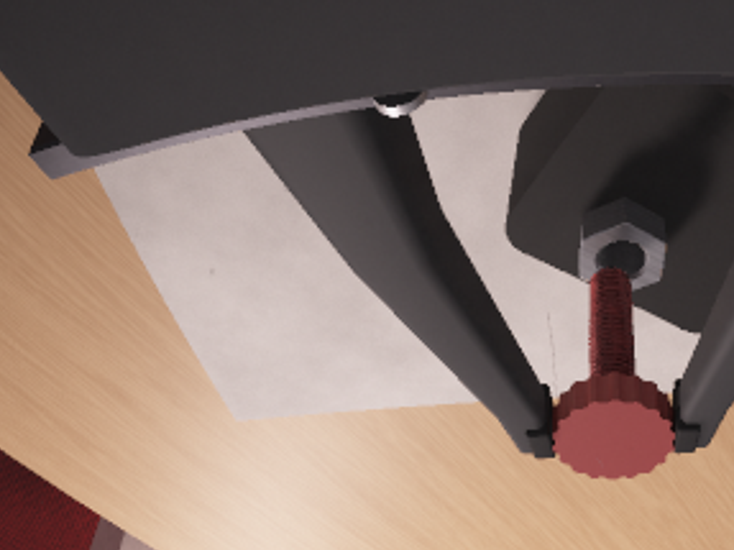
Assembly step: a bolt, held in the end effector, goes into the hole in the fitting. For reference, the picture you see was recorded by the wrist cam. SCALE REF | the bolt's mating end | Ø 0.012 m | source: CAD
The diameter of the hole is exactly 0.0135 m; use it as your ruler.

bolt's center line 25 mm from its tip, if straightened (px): [611, 344]
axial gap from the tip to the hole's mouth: 7 mm
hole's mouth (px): [622, 261]
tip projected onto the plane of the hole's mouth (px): [609, 268]
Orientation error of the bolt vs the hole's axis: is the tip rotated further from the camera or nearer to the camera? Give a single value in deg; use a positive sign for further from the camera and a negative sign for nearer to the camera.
2.1
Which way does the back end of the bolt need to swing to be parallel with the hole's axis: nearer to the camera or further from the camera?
further
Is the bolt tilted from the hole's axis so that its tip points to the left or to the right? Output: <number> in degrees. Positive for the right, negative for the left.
0.1
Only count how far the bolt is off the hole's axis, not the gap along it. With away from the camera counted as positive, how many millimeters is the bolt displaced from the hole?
3 mm
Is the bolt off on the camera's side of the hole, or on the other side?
the other side
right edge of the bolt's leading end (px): [630, 282]
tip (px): [610, 282]
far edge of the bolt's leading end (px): [610, 298]
